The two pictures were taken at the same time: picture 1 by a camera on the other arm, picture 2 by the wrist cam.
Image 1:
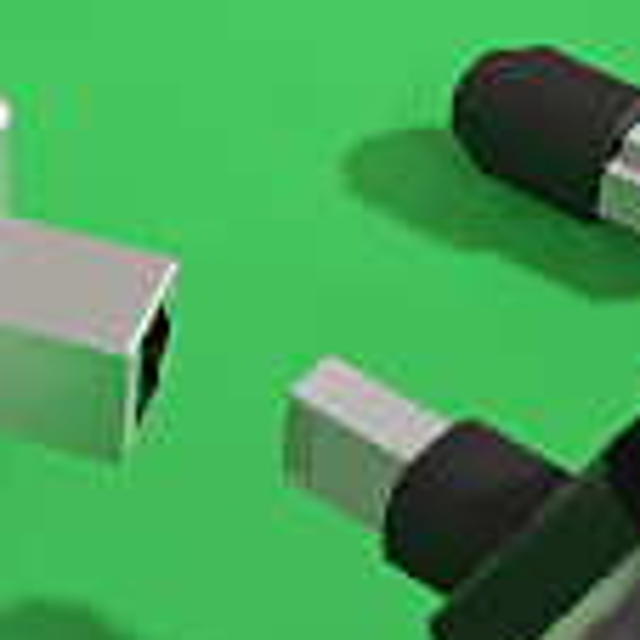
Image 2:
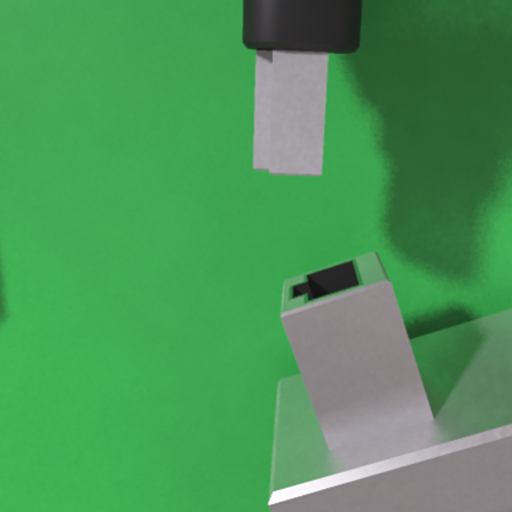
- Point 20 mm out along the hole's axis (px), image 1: (344, 416)
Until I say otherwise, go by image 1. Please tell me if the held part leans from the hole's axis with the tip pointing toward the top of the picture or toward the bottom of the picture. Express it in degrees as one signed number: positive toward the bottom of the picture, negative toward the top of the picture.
-14
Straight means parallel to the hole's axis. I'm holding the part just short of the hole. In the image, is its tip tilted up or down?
Up
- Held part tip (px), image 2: (295, 169)
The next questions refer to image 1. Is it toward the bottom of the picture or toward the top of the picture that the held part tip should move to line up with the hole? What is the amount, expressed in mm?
Up, 0.8 mm
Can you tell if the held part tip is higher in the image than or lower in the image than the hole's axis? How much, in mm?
Lower, 0.8 mm
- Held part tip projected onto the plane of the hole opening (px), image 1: (148, 372)
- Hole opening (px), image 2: (331, 279)
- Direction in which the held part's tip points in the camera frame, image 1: [-0.72, -0.52, 0.47]
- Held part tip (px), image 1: (303, 414)
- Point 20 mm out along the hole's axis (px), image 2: (284, 141)
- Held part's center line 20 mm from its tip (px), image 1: (468, 513)
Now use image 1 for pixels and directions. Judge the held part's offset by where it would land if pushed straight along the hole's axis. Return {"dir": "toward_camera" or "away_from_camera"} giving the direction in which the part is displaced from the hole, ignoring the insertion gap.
{"dir": "away_from_camera"}
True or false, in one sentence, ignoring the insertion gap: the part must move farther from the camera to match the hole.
False, it must not move farther from the camera.
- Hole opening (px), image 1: (149, 364)
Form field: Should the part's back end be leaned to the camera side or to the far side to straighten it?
The back end should be leaned 16° to the far side.
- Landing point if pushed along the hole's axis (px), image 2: (332, 277)
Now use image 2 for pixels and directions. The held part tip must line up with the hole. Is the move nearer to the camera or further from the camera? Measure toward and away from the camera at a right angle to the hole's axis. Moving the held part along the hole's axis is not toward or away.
Nearer
